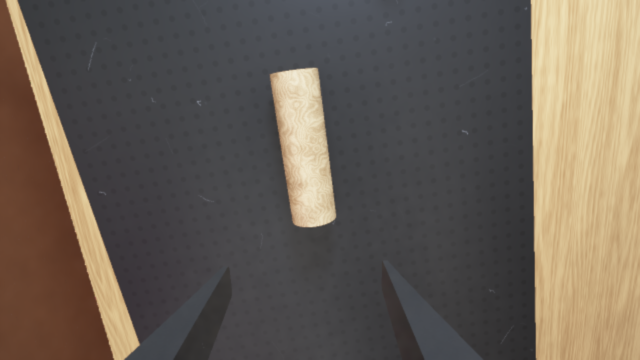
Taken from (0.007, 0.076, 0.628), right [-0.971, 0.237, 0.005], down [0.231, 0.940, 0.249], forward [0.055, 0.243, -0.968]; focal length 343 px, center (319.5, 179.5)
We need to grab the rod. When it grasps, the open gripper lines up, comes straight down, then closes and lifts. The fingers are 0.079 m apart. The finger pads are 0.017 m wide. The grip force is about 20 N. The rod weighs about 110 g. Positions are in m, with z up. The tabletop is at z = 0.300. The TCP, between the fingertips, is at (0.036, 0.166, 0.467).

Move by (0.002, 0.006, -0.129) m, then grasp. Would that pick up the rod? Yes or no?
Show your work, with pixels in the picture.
Open fingertips: (266, 208) and (355, 205)
Their height above the table: 0.038 m
Way in: clear.
The fingers overlap it by 0.003 m from their tips.
They meet a corner or a slope.
That's too steep for friction to hold.
Answer: No
